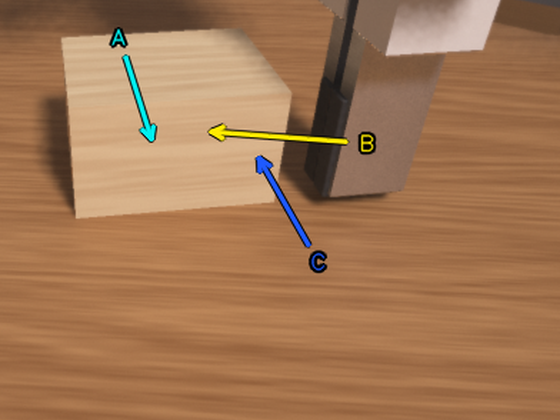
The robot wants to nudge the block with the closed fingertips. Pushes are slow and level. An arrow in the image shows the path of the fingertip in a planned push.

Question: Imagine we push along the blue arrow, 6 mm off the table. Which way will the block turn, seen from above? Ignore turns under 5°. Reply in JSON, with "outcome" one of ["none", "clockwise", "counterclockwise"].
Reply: {"outcome": "counterclockwise"}
